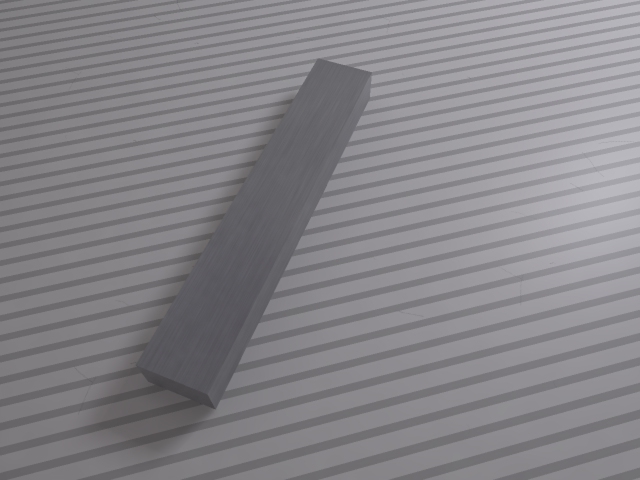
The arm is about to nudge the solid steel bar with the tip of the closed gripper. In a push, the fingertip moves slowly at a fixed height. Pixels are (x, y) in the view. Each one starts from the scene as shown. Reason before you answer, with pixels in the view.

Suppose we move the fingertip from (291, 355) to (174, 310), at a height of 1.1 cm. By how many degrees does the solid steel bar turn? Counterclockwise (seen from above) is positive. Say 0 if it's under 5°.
Center of mass: (274, 206)
Looking along the push, its line passes 8.1 cm left of the center of mass.
Pushing on the left turns it clockwise.
Answer: -22

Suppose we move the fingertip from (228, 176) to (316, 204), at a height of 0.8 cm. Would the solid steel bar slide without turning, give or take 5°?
Center of mass: (274, 206)
Looking along the push, its line passes 1.3 cm left of the center of mass.
Pushing on the left turns it clockwise.
Answer: No.

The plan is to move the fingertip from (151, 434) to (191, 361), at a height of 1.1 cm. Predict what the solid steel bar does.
Center of mass: (274, 206)
The line of the push goes through the center of mass.
That leaves almost no lever to turn it.
Answer: It slides along with almost no turn.

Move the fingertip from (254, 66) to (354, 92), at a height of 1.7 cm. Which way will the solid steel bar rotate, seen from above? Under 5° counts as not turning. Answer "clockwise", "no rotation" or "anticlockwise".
Center of mass: (274, 206)
Looking along the push, its line passes 10.1 cm left of the center of mass.
Pushing on the left turns it clockwise.
Answer: clockwise
